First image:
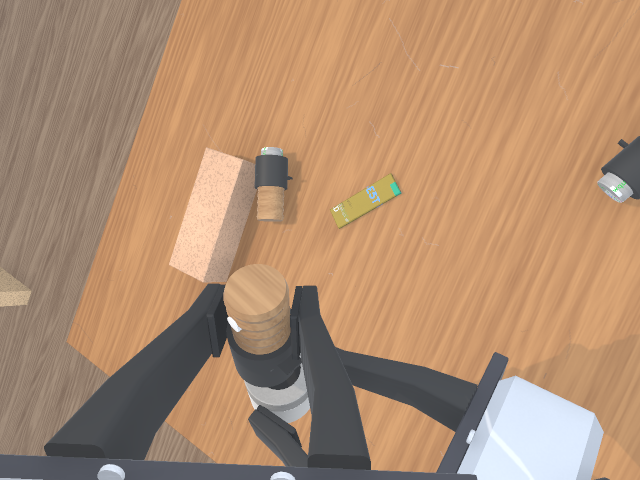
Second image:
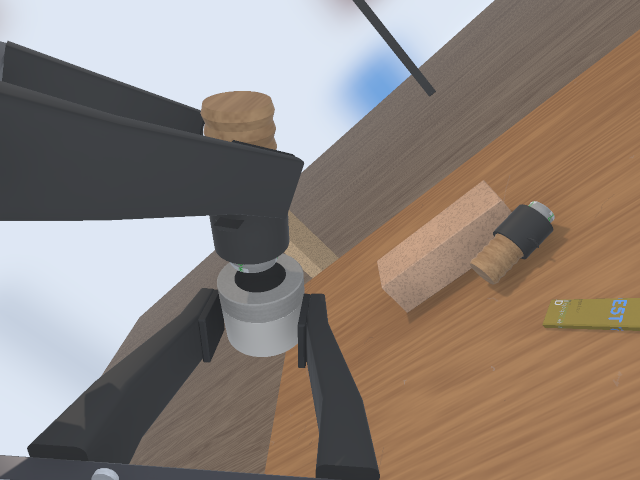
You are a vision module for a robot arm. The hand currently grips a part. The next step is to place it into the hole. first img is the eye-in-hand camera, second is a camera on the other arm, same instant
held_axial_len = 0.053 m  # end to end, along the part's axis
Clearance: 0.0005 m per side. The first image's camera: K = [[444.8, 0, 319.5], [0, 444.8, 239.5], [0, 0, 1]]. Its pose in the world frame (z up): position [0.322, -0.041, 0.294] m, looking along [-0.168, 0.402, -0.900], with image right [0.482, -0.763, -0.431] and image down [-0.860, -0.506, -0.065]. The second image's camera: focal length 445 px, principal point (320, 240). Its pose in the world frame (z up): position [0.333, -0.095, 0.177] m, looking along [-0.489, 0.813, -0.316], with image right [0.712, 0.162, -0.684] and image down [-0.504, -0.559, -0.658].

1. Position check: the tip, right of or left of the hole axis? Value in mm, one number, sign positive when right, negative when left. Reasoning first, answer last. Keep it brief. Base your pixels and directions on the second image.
Tip at (254, 258), hole at (260, 275)
Gap along the axis ≈ 4.5 mm
Pushed straight in, it lands at (255, 269)
Its miss has a component of 3.8 px left
Scale that way ≈ 2.97 px/mm
Offset = 3.8 / 2.97 = 1.3 mm
=> -1.3
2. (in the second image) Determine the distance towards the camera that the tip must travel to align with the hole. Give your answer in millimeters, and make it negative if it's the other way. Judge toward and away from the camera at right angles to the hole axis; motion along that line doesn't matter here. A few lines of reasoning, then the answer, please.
The second image: tip at (254, 258), hole at (260, 275)
The first image: tip at (268, 363), hole at (279, 368)
Let g be the gap along the axis, d the offset away from the second image's camera, and s the offset to the right in the second image
s ≈ -1.3 mm
In the second image it looks 6.0 mm out along the axis: 0.79 g + 0.62 d = 6.0
In the first image it looks -4.0 mm across the axis (right is positive): -0.85 d + 0.53 s = -4.0
Solving: g = 4.5 mm, d = 3.9 mm
=> 3.9
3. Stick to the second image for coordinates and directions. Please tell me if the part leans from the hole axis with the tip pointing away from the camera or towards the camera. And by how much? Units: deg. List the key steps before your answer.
If it were straight, the part would be seen about 54° from end-on
It's seen about 54° from end-on
Its tail end leans 54 - 54 = 0°
=> 0°
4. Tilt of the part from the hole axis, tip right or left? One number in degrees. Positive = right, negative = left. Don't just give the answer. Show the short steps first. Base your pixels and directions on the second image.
Tip at (254, 258)
50 mm back along its center line: (238, 112)
If it were straight, that would be at (233, 112)
The difference has a component of 4.7 px right
At about 3.68 px/mm, that's 4.7 / 3.68 = 1.3 mm
Its tail end leans asin(1.3 / 50) = 1° that way, so its tip points left
=> -1
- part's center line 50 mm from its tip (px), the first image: (256, 294)
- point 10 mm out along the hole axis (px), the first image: (277, 358)
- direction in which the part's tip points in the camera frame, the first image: [-0.02, 0.64, 0.77]
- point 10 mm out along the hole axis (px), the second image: (257, 251)
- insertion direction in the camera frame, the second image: [0.03, 0.83, 0.56]
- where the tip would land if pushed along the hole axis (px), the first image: (268, 368)
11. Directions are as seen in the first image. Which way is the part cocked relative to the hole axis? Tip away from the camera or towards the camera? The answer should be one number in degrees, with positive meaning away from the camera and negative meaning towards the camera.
-1
